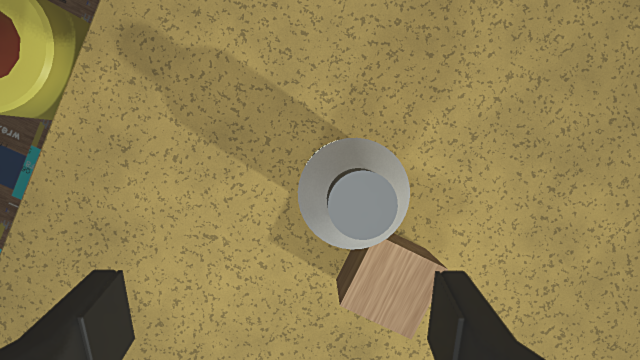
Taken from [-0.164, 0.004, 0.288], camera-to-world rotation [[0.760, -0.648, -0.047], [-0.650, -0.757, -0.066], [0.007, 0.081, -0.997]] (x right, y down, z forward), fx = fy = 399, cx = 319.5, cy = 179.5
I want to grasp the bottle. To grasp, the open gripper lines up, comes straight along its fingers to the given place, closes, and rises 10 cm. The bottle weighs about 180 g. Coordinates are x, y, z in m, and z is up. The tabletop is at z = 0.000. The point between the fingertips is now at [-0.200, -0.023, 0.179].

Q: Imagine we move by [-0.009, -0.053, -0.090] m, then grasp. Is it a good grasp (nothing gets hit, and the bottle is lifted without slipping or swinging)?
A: No

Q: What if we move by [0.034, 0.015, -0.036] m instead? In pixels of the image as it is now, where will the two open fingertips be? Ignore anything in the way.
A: [216, 175] and [448, 176]

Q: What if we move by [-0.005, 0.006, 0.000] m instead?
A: [102, 302] and [402, 303]

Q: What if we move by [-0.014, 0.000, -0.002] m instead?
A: [98, 332] and [391, 332]

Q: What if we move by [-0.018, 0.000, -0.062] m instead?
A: [165, 275] and [357, 276]

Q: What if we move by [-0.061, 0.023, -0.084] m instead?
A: [85, 282] and [257, 283]

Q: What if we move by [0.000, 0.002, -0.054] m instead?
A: [187, 250] and [391, 251]
